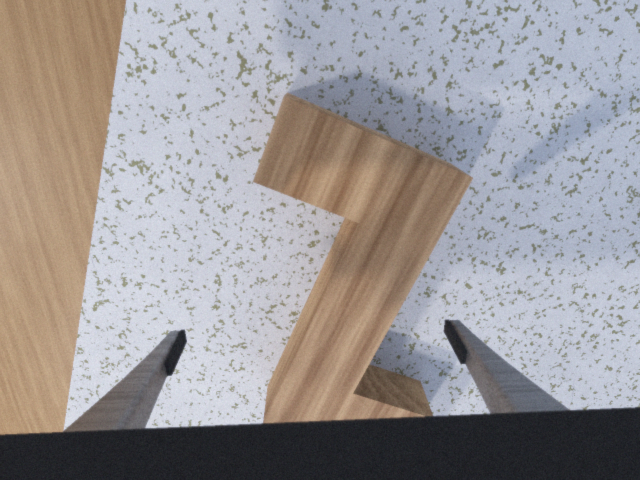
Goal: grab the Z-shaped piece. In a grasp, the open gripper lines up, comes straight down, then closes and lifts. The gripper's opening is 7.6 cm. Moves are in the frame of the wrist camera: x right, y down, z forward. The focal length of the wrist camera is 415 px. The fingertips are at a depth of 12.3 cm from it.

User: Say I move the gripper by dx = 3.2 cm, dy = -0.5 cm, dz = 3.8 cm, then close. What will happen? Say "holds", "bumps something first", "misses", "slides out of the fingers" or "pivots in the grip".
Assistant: holds
